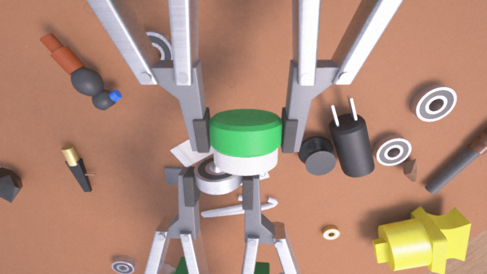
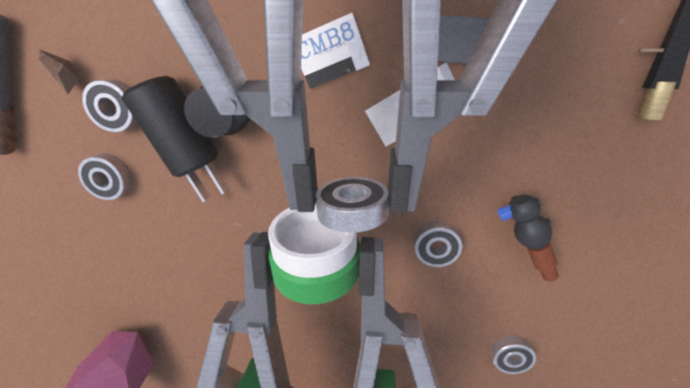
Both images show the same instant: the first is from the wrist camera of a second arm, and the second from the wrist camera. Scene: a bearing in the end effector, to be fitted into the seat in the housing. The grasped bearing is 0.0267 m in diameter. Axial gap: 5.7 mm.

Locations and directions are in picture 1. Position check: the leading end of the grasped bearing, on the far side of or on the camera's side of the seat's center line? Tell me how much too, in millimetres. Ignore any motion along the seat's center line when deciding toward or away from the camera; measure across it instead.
Far side, 4.1 mm
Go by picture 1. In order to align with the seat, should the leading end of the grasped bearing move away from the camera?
No
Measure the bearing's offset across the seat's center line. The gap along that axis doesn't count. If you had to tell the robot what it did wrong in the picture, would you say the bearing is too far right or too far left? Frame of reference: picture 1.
I'd say it's too far left.
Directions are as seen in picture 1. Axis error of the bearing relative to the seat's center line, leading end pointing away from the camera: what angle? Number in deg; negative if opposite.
-7
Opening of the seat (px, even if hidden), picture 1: [245, 160]
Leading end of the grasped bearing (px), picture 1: [218, 166]
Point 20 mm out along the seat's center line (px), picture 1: [245, 192]
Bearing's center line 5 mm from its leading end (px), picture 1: [219, 174]
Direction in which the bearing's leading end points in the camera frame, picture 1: [-0.05, -0.90, -0.44]
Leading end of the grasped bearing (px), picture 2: [352, 211]
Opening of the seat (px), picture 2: [312, 226]
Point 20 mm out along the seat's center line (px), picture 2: [308, 182]
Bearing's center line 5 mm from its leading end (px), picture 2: [352, 200]
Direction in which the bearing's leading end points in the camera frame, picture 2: [0.05, 0.89, 0.46]
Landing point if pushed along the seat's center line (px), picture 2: [353, 223]
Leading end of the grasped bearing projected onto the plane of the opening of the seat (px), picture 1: [218, 157]
